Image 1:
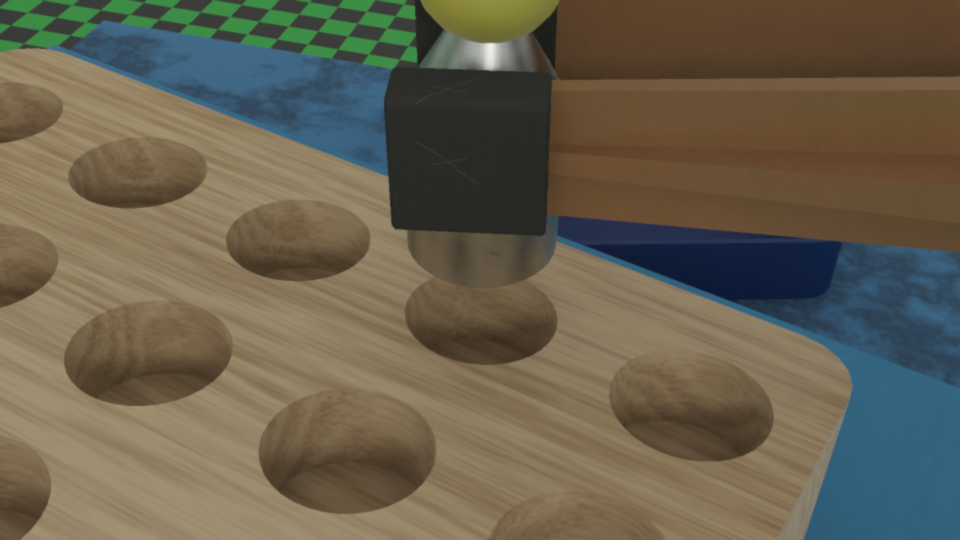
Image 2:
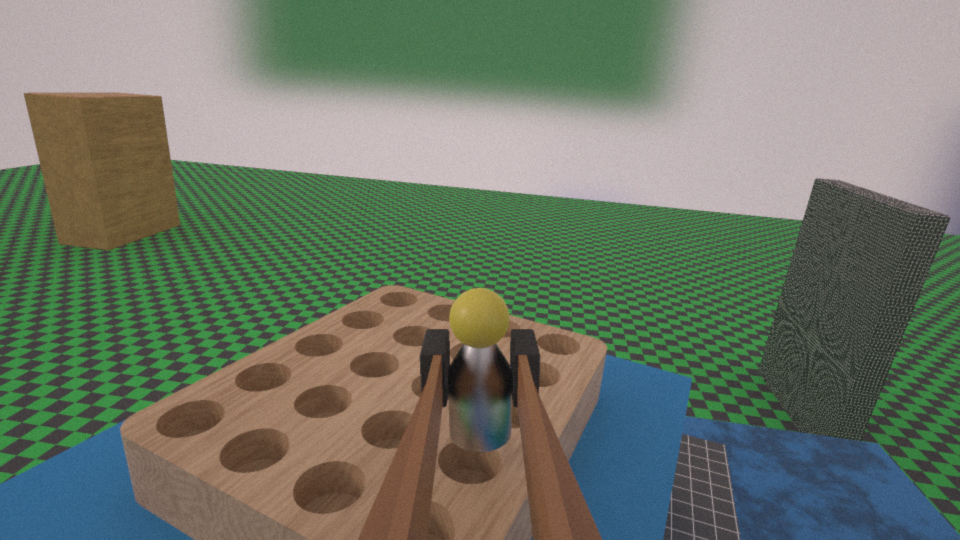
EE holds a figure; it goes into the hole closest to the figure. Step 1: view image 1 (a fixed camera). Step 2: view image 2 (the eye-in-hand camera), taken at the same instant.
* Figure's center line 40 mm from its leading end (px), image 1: (488, 24)
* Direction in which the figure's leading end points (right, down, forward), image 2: [0.01, 0.95, 0.31]
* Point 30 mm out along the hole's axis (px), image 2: (474, 397)
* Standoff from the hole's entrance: 12.8 mm

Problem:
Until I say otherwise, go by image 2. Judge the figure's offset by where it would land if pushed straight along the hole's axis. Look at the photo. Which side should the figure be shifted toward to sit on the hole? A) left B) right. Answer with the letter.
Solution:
A

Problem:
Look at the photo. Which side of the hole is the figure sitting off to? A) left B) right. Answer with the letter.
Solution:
B
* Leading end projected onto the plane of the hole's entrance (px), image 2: (478, 458)

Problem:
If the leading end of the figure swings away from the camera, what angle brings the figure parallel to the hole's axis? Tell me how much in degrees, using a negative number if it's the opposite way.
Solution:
2

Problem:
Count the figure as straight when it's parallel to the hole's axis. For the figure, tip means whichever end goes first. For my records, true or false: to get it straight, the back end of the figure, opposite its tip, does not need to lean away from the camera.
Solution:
True
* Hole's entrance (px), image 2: (470, 460)
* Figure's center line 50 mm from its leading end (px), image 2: (479, 316)
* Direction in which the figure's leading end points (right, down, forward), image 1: [-0.03, 0.76, 0.64]

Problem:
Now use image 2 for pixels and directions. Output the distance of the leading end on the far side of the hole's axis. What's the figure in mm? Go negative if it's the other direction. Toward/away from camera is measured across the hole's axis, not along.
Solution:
1.2

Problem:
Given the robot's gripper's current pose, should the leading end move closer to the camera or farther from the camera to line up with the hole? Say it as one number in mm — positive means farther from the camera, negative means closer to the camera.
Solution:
-1.2
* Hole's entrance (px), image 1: (481, 314)
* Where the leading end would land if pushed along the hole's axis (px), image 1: (476, 302)
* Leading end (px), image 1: (481, 241)
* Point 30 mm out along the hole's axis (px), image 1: (494, 162)

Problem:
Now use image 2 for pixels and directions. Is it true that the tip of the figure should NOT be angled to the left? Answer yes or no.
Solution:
no
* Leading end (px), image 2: (480, 433)

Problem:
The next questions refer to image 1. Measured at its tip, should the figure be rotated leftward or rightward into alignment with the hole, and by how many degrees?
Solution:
Leftward, 2°

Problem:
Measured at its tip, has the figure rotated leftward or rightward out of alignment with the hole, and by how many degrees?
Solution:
Rightward, 2°

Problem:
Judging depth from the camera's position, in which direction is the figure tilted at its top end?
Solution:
Toward the camera's position

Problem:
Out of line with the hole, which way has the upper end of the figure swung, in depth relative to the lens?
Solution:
Toward the lens
